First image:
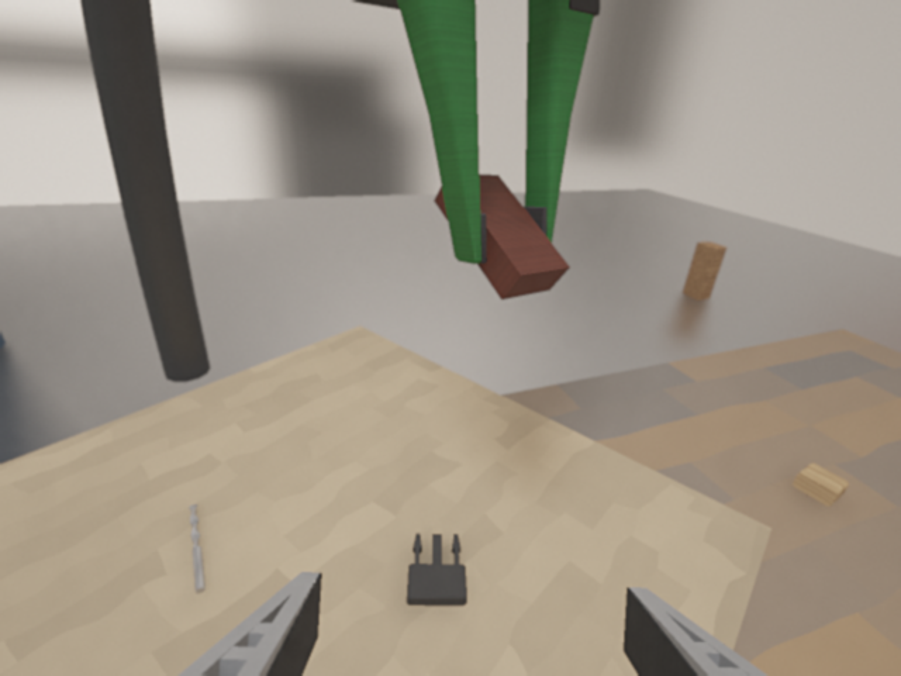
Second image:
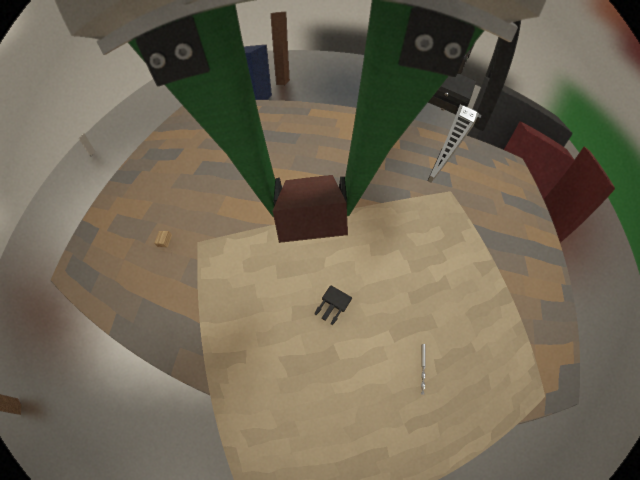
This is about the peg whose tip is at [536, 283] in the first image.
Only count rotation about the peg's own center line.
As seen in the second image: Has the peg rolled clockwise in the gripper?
No
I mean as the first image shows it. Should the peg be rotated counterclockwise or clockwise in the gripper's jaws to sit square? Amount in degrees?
Counterclockwise, 5 degrees
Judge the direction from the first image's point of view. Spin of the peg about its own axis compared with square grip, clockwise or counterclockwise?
Clockwise
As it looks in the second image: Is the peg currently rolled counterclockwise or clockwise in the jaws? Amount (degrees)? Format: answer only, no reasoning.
Counterclockwise, 5 degrees
